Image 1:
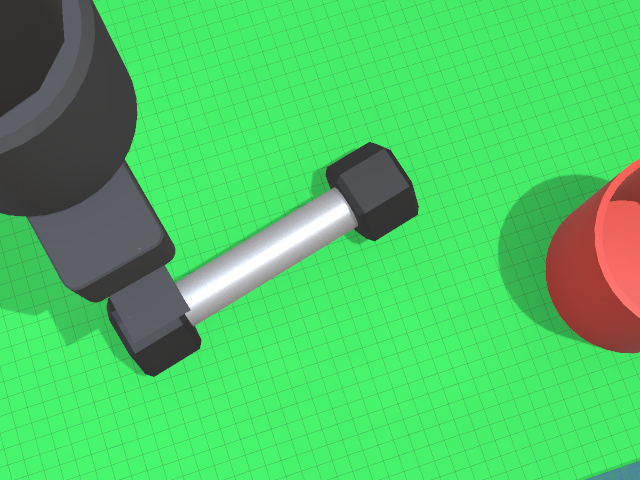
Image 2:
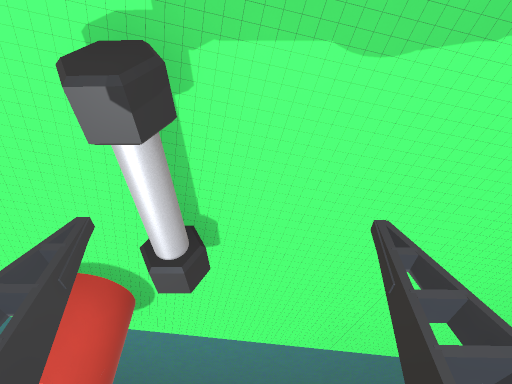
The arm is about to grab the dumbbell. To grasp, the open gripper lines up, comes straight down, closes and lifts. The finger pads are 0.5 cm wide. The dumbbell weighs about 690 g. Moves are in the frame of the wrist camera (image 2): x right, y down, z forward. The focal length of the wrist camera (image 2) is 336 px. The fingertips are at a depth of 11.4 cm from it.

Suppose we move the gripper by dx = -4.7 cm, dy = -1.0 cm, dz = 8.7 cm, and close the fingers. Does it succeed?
Yes.
